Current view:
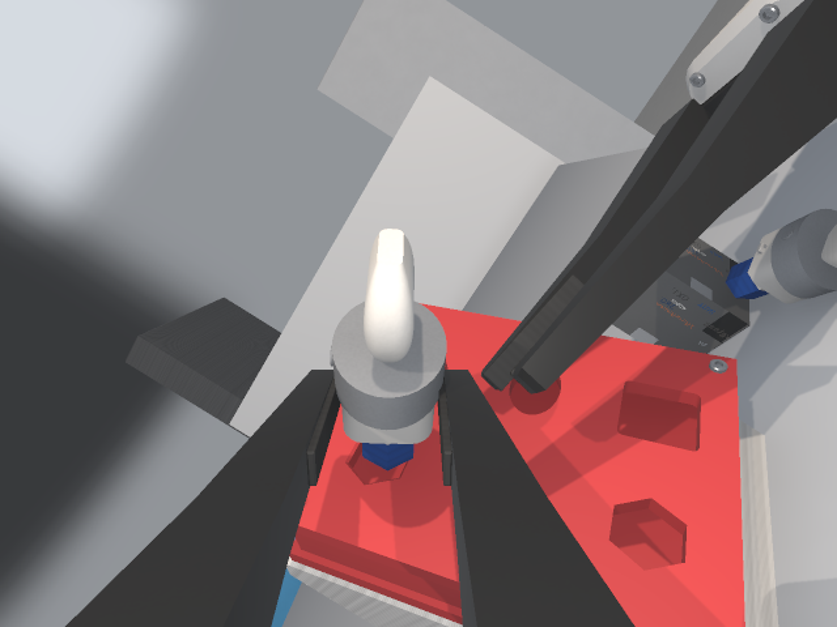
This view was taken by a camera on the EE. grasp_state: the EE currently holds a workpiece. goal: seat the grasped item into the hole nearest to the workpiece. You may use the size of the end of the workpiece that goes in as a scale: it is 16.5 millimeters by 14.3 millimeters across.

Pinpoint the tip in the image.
[388, 446]
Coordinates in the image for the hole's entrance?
[379, 455]
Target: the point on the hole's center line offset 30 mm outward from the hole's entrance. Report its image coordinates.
[363, 387]
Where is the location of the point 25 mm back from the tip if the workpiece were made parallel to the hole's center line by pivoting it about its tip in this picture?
[375, 388]
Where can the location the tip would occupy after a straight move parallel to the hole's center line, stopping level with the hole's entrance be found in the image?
[390, 456]
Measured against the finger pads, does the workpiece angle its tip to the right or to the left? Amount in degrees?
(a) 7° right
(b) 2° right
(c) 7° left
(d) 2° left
d
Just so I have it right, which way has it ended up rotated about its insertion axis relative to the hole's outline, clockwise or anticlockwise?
Anticlockwise
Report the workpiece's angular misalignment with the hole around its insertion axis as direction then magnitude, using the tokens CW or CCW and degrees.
CCW 22
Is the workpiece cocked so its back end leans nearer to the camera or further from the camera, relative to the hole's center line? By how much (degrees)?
5° nearer
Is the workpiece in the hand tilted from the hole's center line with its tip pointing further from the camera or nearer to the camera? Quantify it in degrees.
5° further
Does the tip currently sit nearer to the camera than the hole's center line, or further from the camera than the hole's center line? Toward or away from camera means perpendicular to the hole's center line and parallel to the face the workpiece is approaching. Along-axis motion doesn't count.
Nearer
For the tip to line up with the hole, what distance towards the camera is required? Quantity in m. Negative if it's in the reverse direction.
-0.0012
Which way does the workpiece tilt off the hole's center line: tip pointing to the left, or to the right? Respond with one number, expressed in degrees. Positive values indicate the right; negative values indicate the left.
-7
